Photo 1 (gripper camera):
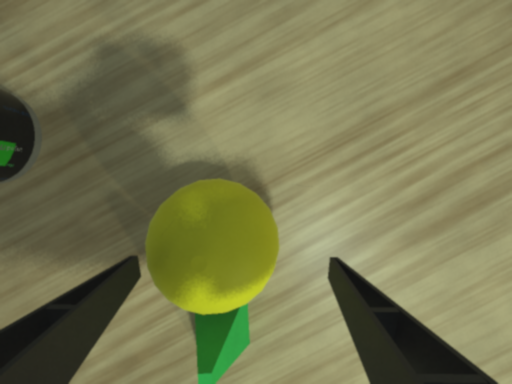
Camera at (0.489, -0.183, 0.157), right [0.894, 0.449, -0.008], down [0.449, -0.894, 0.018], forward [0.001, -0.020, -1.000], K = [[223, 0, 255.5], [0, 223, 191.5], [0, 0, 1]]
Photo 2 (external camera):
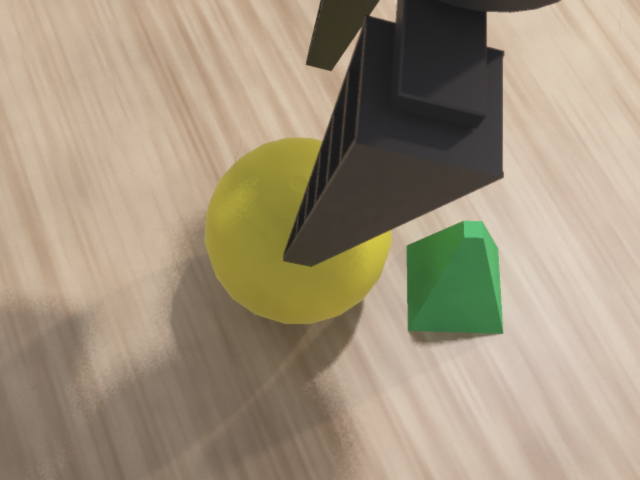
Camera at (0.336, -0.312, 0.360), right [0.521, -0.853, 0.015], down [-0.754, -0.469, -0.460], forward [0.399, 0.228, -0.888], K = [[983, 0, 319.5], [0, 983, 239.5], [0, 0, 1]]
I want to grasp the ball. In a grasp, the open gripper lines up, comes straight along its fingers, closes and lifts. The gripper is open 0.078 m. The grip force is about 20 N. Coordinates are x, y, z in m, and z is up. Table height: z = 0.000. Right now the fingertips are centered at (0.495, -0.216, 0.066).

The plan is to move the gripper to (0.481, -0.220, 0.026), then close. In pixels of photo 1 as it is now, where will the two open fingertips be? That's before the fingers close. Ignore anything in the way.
(151, 238) and (283, 239)

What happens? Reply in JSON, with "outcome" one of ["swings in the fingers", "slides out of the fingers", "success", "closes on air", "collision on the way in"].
{"outcome": "success"}

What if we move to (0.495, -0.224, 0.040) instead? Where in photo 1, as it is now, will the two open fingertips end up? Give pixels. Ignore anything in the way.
(159, 261) and (306, 262)

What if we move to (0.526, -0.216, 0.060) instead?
(210, 293) and (388, 294)
